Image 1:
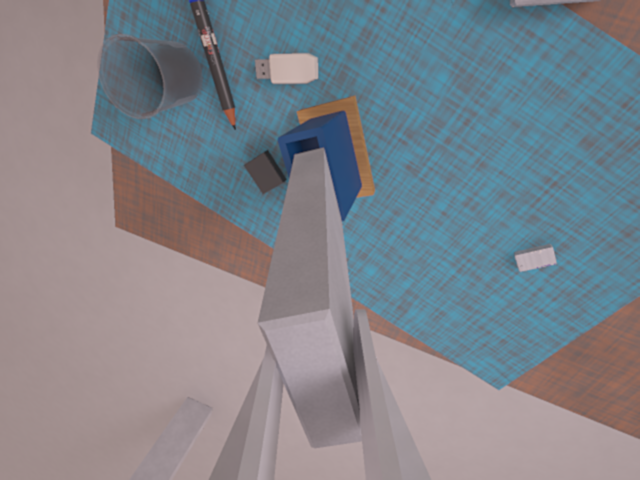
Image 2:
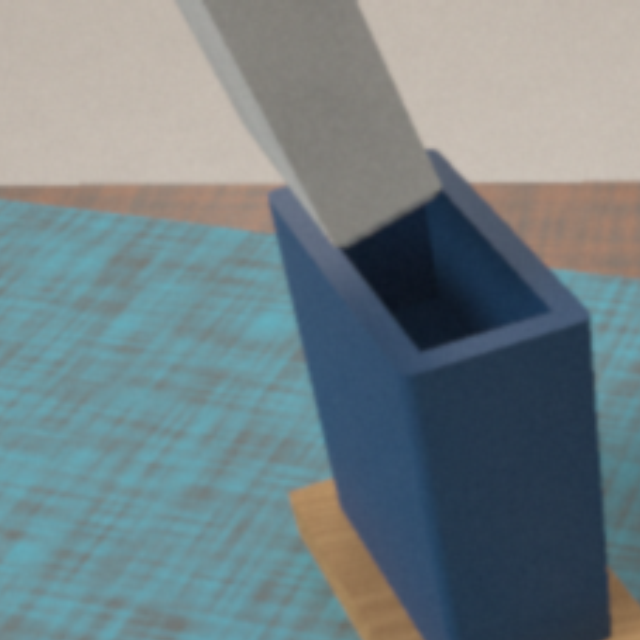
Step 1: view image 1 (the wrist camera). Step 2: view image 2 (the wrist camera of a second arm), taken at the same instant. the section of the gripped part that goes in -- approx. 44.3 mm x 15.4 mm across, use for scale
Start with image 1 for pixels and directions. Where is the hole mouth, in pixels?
[312, 180]
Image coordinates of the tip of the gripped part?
[319, 189]
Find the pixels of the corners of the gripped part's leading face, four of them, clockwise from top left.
[298, 156], [321, 150], [339, 220], [317, 225]
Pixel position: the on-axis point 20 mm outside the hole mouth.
[301, 192]
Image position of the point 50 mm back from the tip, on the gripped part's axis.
[319, 232]
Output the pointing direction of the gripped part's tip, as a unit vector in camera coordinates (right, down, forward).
[0.00, -0.48, 0.88]
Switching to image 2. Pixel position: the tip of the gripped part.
[340, 163]
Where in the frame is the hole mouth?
[419, 250]
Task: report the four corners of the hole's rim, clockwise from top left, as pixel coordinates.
[299, 196], [418, 164], [553, 311], [420, 352]
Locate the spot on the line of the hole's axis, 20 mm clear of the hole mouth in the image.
[397, 113]
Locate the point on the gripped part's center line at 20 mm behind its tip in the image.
[268, 21]
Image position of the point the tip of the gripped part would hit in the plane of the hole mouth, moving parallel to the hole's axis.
[359, 260]
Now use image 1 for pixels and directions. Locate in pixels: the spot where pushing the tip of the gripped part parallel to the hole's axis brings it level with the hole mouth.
[326, 181]
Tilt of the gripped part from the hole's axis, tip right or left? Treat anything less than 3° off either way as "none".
left
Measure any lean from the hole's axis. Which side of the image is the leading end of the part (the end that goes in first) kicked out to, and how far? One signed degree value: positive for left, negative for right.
16°
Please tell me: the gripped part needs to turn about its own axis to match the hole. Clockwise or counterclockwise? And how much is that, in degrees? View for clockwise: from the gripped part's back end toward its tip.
counterclockwise, 2°
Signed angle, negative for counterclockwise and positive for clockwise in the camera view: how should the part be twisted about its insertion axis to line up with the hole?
-2°
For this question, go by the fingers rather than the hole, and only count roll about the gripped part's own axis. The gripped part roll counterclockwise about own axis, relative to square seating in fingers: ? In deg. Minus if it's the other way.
+14
